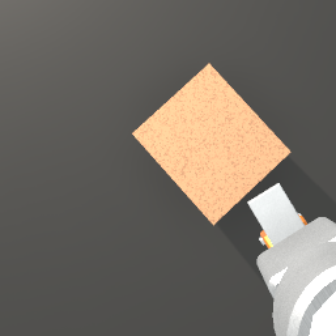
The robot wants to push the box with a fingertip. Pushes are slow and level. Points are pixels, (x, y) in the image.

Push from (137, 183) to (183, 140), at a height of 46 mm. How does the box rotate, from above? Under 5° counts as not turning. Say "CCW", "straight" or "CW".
CW
